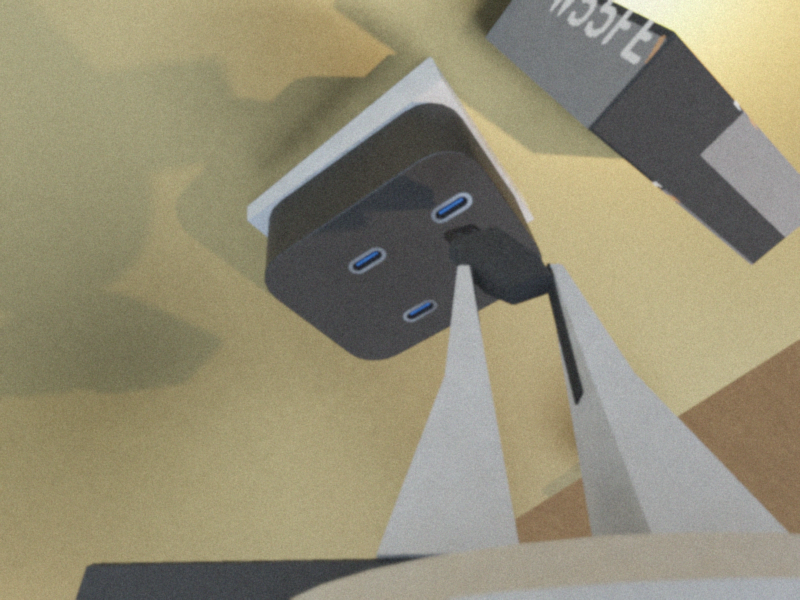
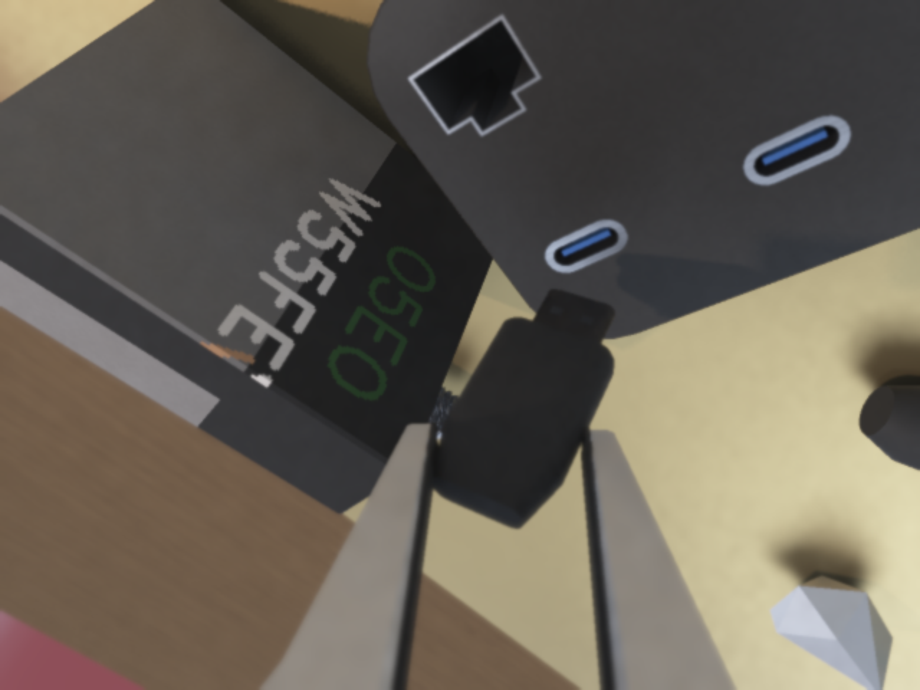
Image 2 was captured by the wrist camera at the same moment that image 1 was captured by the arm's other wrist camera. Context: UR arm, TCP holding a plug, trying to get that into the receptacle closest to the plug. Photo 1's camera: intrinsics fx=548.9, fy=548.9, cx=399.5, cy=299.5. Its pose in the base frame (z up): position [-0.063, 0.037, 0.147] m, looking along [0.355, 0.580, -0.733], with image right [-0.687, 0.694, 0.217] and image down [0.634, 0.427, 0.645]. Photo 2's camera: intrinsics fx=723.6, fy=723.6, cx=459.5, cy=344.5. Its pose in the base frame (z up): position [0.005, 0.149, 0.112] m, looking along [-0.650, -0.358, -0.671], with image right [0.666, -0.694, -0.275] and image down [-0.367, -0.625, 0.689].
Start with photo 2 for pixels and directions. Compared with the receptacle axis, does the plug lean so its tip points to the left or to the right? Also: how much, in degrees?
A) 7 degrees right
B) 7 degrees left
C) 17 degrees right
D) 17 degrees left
C

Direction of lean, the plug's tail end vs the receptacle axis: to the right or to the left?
left

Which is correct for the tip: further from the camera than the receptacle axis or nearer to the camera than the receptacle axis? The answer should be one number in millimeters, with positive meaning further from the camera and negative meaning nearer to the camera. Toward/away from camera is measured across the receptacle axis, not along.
+1

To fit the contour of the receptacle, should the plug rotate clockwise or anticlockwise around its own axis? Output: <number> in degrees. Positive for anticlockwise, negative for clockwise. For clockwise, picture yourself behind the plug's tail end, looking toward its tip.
+34

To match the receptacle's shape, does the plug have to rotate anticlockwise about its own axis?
yes

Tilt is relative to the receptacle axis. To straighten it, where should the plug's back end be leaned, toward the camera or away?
It should be leaned toward the camera.

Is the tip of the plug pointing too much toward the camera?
Yes
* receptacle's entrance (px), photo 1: [451, 208]
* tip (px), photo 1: [459, 231]
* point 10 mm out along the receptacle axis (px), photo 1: [459, 233]
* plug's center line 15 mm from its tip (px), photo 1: [494, 260]
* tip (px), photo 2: [582, 302]
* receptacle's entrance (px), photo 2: [585, 246]
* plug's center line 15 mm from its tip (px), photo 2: [529, 400]
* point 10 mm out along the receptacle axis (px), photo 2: [580, 294]
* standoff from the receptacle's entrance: 10 mm
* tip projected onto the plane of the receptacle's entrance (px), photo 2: [586, 252]
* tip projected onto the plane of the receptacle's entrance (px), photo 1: [450, 205]
